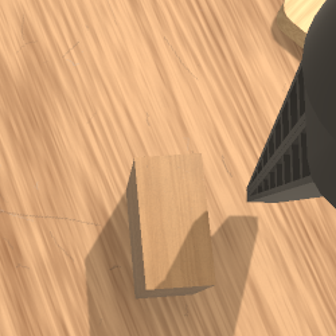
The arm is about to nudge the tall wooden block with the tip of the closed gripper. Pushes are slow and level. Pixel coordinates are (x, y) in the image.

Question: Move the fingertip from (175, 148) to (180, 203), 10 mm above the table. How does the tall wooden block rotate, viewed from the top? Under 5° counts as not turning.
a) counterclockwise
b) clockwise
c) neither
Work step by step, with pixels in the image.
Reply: In the image, it goes mostly down.
The center of mass is at (165, 231). Projected to the push's height, it's at (160, 238).
The push's line passes right of the center of mass.
Pushing down, right of the center of mass, turns it clockwise.
Answer: b
